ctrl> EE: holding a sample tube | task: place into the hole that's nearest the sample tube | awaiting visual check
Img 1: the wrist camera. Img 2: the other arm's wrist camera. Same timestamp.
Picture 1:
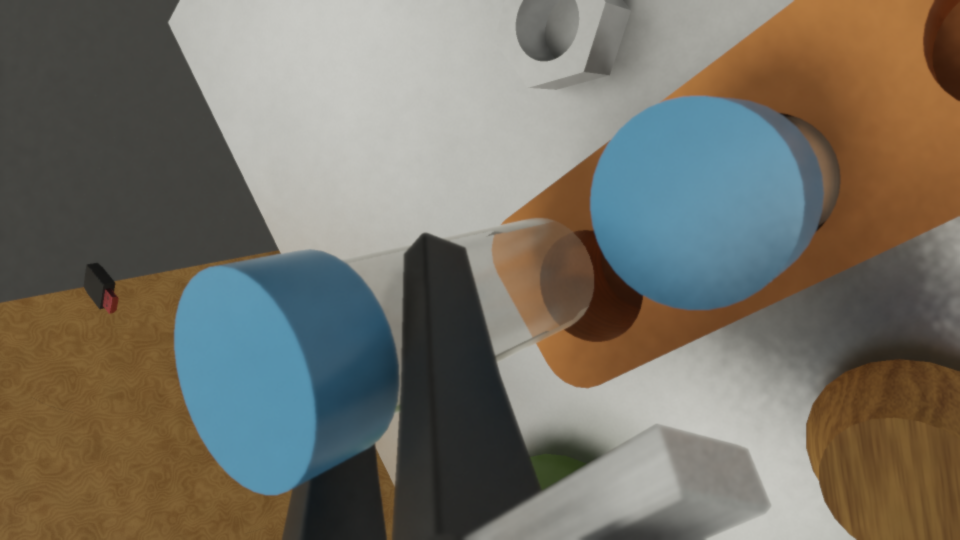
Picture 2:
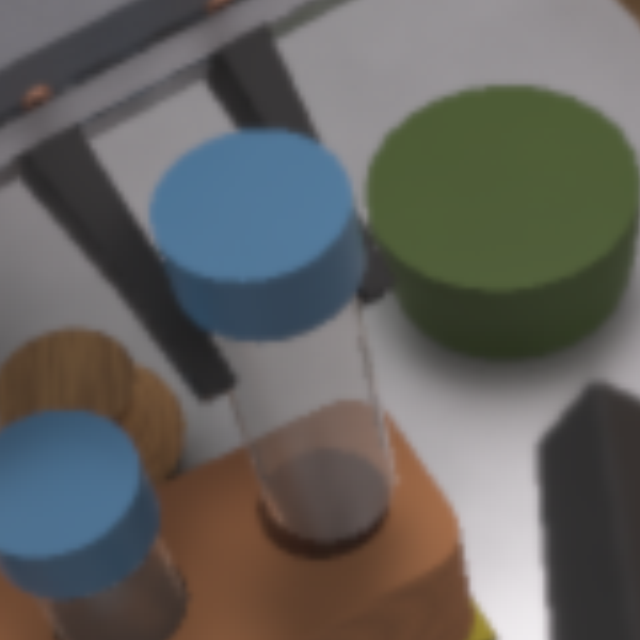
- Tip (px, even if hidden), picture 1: (544, 274)
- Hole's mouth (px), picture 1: (588, 286)
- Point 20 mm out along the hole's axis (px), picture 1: (547, 304)
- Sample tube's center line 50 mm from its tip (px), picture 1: (393, 327)
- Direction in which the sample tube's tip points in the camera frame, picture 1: [0.59, -0.18, 0.78]
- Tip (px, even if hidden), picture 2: (331, 487)
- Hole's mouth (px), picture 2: (323, 502)
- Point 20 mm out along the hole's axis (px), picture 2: (307, 446)
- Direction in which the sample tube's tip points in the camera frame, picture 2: [0.02, 0.47, 0.88]
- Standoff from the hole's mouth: 13.8 mm
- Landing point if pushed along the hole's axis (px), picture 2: (341, 524)
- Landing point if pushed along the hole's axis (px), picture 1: (572, 264)
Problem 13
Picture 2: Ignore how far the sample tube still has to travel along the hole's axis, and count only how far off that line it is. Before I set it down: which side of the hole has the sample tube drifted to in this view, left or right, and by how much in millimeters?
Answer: Right, 2.3 millimeters
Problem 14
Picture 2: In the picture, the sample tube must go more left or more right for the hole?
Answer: More left
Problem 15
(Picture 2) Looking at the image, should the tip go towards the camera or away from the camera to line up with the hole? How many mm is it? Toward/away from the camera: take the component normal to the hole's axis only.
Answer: Away, 6.5 mm
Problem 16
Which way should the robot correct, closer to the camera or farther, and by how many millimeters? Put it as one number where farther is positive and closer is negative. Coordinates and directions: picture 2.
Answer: +6.5 mm
